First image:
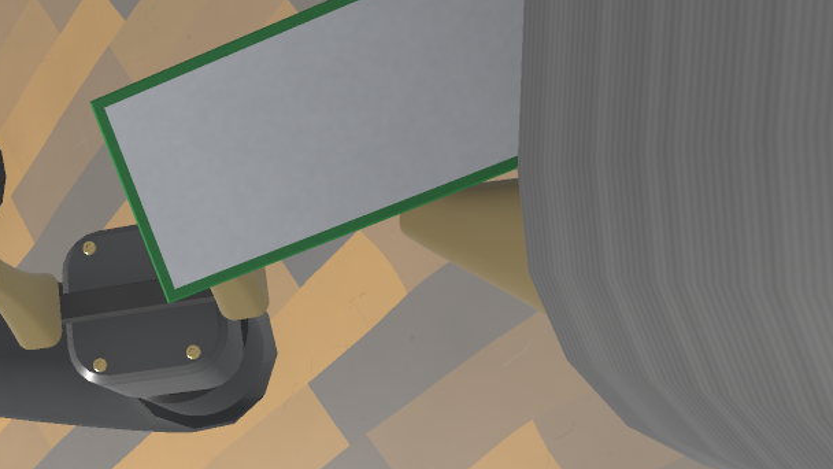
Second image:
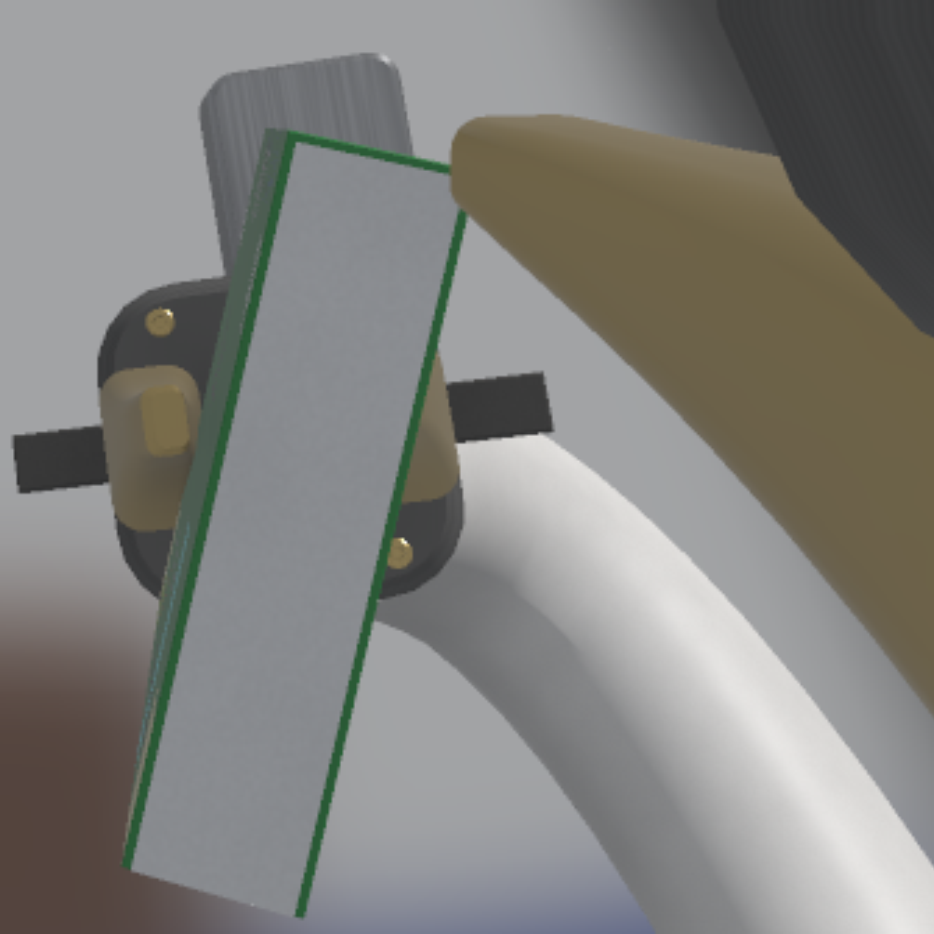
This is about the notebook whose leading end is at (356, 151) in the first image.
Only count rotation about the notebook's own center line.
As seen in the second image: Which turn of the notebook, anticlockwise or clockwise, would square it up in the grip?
Anticlockwise
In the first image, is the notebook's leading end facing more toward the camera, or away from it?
Away
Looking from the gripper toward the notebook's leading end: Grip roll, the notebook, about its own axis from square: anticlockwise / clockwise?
Anticlockwise
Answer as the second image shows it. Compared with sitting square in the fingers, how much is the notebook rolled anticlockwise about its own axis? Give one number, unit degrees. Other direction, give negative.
-21
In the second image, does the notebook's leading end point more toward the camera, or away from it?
Toward
